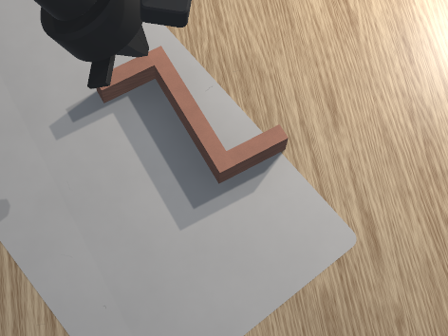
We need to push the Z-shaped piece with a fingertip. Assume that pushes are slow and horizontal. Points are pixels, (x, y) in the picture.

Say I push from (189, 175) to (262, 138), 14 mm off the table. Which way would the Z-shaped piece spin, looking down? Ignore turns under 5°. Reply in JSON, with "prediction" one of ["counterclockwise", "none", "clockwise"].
{"prediction": "counterclockwise"}
